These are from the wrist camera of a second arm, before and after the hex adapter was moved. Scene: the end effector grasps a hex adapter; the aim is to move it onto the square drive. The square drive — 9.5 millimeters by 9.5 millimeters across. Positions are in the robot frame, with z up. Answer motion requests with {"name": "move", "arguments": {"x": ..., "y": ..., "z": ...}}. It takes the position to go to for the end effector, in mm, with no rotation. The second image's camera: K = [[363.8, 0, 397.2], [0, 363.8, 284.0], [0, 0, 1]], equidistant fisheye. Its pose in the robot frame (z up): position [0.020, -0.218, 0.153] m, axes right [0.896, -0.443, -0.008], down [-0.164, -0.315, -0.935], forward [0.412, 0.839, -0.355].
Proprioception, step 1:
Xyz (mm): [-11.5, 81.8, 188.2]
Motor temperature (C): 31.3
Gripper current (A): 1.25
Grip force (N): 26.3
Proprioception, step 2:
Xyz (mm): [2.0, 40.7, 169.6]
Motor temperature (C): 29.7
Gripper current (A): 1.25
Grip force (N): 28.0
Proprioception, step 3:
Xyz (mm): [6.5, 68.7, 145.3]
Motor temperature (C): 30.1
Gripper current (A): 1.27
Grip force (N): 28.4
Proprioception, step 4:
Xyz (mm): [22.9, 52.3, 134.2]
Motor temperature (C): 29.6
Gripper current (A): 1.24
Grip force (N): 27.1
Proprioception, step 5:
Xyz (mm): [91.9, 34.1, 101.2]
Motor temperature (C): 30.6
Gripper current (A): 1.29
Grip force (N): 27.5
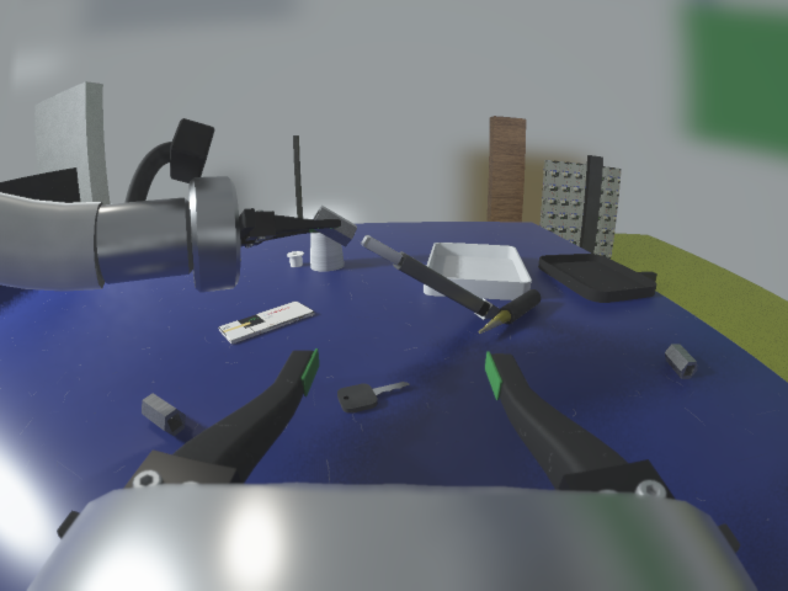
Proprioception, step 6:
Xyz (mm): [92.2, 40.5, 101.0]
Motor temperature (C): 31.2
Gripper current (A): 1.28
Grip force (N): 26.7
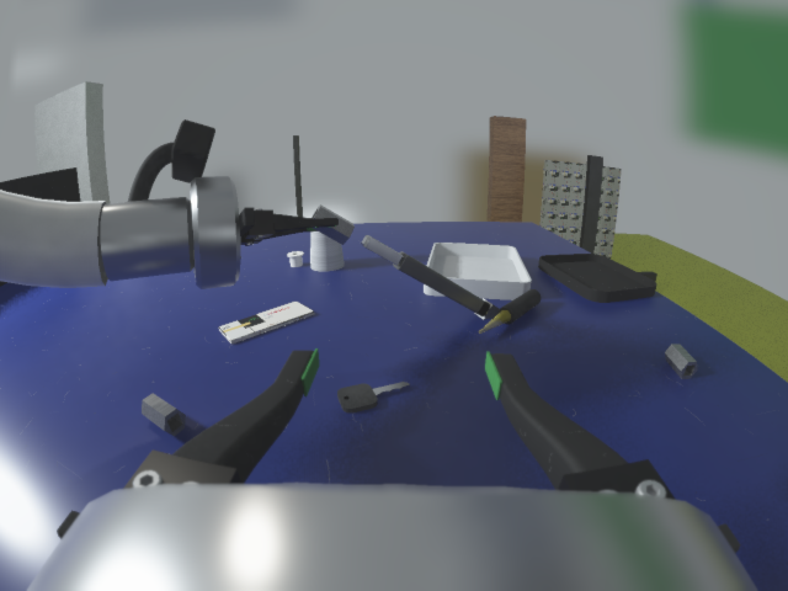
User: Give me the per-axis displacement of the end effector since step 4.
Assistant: [69.3, -11.8, -33.2]

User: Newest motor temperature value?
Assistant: 31.2 C
